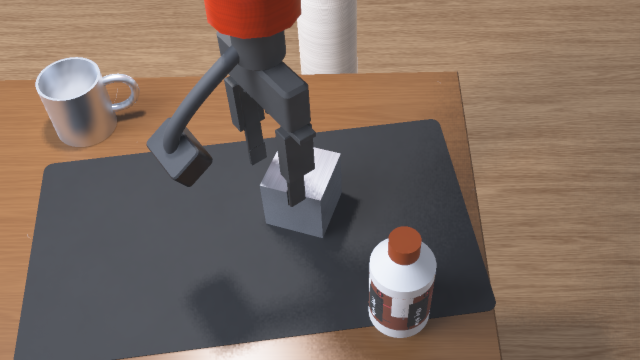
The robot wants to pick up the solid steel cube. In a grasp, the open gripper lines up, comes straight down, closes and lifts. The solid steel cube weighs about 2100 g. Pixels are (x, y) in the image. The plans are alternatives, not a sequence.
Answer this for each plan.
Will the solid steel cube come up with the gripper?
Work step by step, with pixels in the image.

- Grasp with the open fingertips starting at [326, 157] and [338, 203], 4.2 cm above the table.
Way in: clear.
The fingers overlap it by 2.2 cm from their tips.
They meet a corner or a slope.
That's too steep for friction to hold.
Answer: No.

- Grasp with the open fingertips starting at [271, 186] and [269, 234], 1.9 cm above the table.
Way in: a finger hits the solid steel cube at [273, 158].
Answer: No.
